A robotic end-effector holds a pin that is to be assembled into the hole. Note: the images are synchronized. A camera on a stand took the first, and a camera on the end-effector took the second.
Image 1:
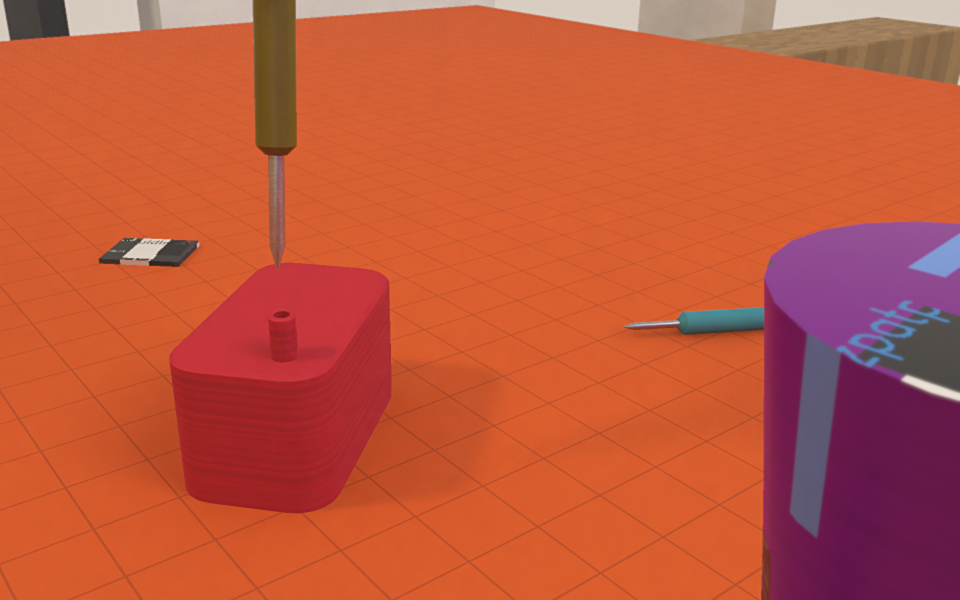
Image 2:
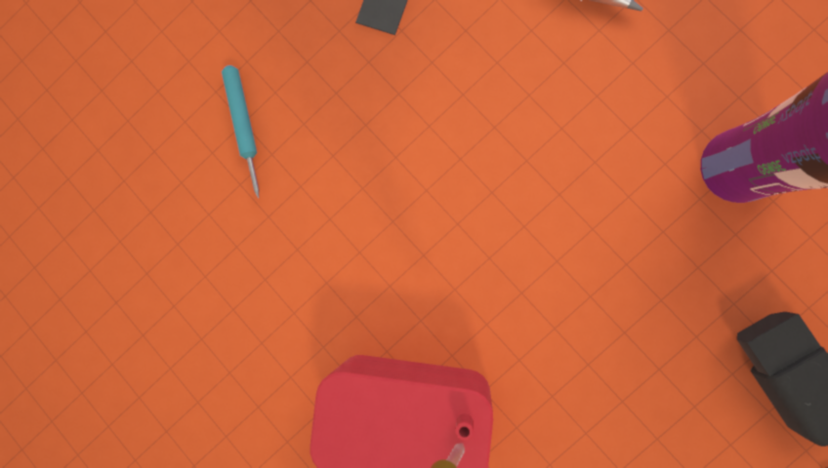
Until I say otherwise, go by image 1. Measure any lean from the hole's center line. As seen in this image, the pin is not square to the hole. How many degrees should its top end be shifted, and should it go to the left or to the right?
3.3 degrees, to the left
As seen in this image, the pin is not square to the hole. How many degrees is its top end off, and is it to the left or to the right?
3.3 degrees, to the right
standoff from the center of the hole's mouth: 0.011 m
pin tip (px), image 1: (277, 269)
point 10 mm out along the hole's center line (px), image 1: (278, 274)
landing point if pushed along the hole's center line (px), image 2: (463, 432)
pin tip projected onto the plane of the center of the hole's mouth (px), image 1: (280, 313)
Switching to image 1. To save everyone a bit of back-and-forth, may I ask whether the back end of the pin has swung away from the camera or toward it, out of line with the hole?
Away
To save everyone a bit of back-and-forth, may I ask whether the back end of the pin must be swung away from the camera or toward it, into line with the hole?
Toward
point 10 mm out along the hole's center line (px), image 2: (463, 441)
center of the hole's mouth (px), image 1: (281, 314)
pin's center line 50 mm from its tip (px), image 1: (274, 39)
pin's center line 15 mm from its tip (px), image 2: (453, 459)
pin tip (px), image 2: (462, 443)
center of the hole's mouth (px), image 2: (464, 431)
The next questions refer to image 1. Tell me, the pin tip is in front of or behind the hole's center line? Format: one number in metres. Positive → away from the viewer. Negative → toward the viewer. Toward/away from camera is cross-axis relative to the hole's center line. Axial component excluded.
0.000
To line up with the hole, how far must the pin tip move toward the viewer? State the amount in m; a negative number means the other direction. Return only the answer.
0.000
